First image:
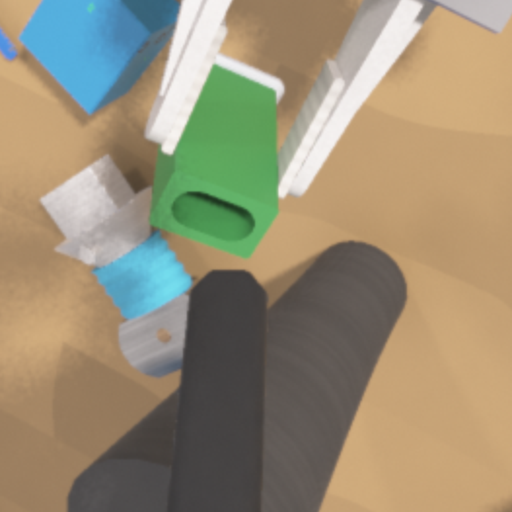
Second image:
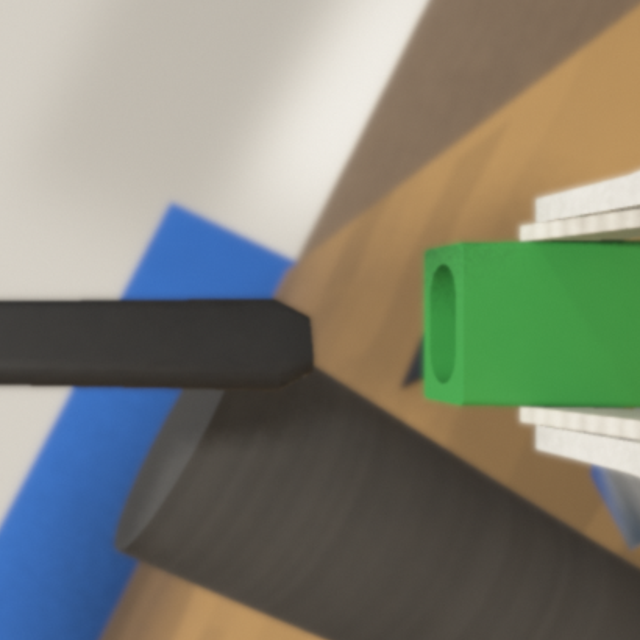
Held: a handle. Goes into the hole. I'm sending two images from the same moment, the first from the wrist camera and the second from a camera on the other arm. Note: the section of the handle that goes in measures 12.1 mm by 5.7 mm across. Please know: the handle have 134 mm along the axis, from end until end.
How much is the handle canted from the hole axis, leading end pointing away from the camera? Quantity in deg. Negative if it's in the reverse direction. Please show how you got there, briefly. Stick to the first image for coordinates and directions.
Leading end at [229, 277]
30 mm back along its center line: [218, 441]
If it were straight, that would be at [224, 434]
The difference has a component of 8.3 px away from the camera
At about 4.45 px/mm, that's 8.3 / 4.45 = 1.9 mm
Its back end leans asin(1.9 / 30) = 4° that way, so its leading end points toward the camera
Answer: -4

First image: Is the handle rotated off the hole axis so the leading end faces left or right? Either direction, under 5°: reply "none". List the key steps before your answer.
Leading end at [229, 277]
30 mm back along its center line: [218, 441]
If it were straight, that would be at [224, 434]
The difference has a component of 5.6 px left
At about 7.49 px/mm, that's 5.6 / 7.49 = 0.7 mm
Its back end leans asin(0.7 / 30) = 1° that way, so its leading end points right
Answer: none

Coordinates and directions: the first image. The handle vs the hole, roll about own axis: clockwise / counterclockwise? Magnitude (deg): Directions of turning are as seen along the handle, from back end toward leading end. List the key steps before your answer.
Across its leading end, its midline runs from [206, 276] to [253, 277]
Matched to the hole, that would run from [208, 269] to [251, 284]
So it's rolled about 26° counterclockwise
Answer: Counterclockwise, 26°

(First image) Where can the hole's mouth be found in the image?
[213, 216]

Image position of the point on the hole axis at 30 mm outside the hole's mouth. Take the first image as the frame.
[206, 350]

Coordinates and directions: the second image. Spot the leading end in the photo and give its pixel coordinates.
[310, 343]

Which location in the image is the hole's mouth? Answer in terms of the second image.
[442, 323]

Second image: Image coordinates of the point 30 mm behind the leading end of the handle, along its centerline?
[62, 342]

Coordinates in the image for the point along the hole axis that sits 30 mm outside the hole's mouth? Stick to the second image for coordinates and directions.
[184, 323]

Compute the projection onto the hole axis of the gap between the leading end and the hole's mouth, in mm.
15.5 mm

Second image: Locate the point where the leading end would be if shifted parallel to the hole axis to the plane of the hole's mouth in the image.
[449, 344]

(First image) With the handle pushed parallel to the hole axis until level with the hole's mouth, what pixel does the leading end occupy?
[232, 212]

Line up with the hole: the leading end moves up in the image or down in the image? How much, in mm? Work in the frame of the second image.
Up, 2.5 mm
